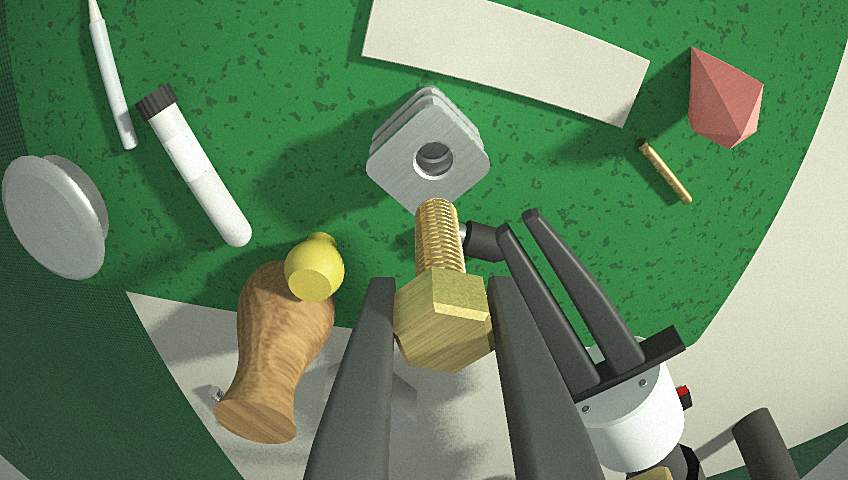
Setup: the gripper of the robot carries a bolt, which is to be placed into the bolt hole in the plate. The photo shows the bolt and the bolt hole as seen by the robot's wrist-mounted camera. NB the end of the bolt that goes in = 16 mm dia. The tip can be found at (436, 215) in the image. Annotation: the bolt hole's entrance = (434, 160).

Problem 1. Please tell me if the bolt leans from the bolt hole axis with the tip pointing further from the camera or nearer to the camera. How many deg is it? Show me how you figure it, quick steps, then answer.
Tip at (436, 215)
50 mm back along its center line: (443, 311)
If it were straight, that would be at (443, 311)
The difference has a component of 0.0 px further from the camera
At about 2.54 px/mm, that's 0.0 / 2.54 = 0.0 mm
Its back end leans asin(0.0 / 50) = 0° that way
Answer: 0°
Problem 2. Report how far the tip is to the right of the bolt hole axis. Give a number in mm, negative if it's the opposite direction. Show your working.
Tip at (436, 215), bolt hole at (434, 160)
Gap along the axis ≈ 38.5 mm
Pushed straight in, it lands at (432, 169)
Its miss has a component of 3.0 px to the left
Scale that way ≈ 2.25 px/mm
Offset = 3.0 / 2.25 = 1.3 mm
Answer: -1.3
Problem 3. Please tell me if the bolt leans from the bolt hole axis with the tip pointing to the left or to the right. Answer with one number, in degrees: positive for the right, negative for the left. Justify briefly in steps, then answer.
Tip at (436, 215)
50 mm back along its center line: (443, 311)
If it were straight, that would be at (443, 311)
The difference has a component of 0.1 px to the left
At about 3.61 px/mm, that's 0.1 / 3.61 = 0.0 mm
Its back end leans asin(0.0 / 50) = 0° that way
Answer: 0
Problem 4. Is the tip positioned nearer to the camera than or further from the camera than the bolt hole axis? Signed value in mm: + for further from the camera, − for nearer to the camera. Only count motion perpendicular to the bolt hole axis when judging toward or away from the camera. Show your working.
Tip at (436, 215), bolt hole at (434, 160)
Gap along the axis ≈ 38.5 mm
Pushed straight in, it lands at (432, 169)
Its miss has a component of 8.5 px further from the camera
Scale that way ≈ 2.02 px/mm
Offset = 8.5 / 2.02 = 4.2 mm
Answer: 4.2
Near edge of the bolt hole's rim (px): (432, 143)
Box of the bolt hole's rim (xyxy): [415, 143, 453, 177]
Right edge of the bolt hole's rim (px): (453, 159)
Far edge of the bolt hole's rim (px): (436, 177)
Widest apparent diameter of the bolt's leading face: 39 px
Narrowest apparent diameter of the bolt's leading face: 33 px
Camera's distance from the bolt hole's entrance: 19.1 cm
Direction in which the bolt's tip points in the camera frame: [0.00, -0.57, 0.82]
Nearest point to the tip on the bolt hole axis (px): (438, 205)
